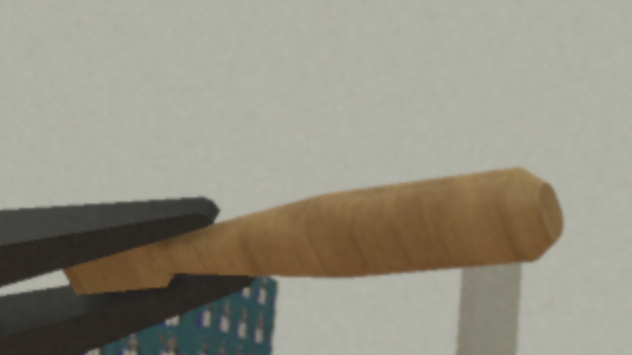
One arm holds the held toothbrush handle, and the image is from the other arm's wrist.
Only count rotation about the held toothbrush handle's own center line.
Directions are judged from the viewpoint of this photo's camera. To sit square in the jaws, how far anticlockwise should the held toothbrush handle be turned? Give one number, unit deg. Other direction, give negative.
+9

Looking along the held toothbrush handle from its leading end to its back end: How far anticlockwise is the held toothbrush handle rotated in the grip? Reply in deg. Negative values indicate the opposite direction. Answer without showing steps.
-9

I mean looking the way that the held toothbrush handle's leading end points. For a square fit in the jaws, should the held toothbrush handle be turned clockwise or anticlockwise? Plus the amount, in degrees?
9° clockwise

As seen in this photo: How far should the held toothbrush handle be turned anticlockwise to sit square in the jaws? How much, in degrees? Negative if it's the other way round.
+9
